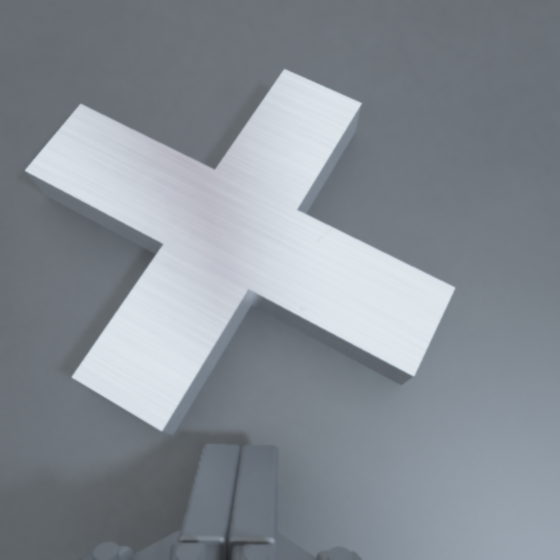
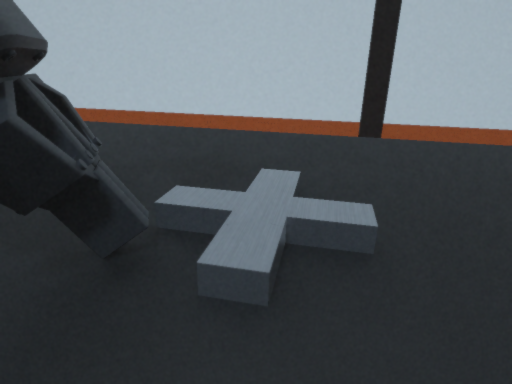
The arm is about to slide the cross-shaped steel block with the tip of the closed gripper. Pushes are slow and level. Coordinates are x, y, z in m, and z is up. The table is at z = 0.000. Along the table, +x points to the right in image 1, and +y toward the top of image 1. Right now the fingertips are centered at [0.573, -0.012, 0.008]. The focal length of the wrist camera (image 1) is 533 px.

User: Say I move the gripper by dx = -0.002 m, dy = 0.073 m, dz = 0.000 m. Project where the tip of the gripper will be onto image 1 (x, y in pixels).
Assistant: [241, 236]

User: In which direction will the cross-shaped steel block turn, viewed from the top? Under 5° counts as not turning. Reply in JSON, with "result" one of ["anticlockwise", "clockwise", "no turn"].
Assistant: {"result": "no turn"}
